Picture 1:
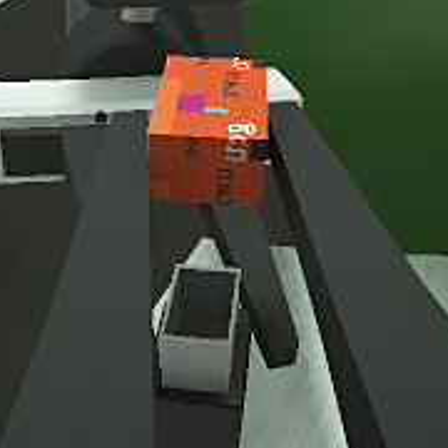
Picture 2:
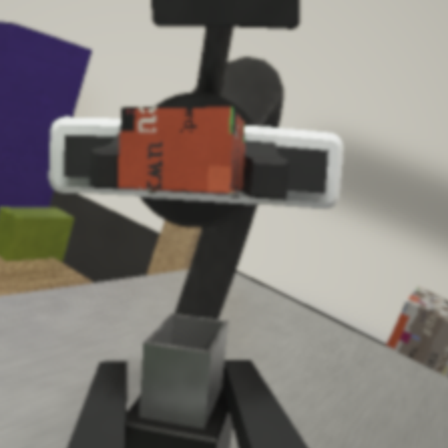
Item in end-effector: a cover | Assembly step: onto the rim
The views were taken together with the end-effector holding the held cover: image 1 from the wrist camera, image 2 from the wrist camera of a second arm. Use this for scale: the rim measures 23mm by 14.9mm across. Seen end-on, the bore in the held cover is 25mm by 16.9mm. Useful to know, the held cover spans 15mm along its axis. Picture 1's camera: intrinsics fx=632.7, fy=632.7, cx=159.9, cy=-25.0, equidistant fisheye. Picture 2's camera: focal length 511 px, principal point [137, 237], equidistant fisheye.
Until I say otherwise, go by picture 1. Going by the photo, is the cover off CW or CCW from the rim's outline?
It's off 2° CCW.
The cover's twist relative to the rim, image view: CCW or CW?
CCW
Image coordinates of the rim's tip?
[202, 302]
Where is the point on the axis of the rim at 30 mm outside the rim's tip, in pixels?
[203, 197]
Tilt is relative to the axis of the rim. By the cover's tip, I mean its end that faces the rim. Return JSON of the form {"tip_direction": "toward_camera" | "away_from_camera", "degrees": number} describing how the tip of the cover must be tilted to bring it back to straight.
{"tip_direction": "toward_camera", "degrees": 2}
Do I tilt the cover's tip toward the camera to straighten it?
Yes.
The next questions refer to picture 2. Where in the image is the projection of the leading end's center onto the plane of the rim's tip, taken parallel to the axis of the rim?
[178, 344]
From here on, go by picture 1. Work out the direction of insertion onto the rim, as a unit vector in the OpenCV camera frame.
[0.03, 0.95, 0.32]
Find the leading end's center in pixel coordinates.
[210, 157]
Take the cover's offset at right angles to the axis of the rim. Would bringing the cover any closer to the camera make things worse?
No
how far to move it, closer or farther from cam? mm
closer, 9 mm
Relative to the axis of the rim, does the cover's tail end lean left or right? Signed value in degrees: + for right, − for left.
1
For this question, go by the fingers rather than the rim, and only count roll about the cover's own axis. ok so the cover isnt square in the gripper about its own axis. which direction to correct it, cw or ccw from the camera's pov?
ccw
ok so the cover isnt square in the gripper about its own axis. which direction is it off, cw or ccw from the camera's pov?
cw
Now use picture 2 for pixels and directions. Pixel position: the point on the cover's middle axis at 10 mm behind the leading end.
[189, 139]
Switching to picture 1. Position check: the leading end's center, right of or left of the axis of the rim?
right
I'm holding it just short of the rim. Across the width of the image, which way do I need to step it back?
To the left.
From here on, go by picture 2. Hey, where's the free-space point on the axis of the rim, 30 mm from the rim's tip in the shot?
[197, 201]
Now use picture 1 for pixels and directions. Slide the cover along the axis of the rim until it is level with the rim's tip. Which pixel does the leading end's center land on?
[208, 273]
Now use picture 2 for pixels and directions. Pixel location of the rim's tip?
[189, 331]
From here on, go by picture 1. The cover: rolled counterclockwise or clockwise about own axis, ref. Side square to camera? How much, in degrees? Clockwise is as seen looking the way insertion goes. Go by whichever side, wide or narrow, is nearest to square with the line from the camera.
clockwise, 3°
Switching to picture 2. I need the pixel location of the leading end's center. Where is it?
[187, 189]
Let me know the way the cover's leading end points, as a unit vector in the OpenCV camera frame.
[-0.03, 0.99, 0.13]
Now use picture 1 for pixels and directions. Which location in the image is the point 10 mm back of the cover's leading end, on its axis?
[211, 115]
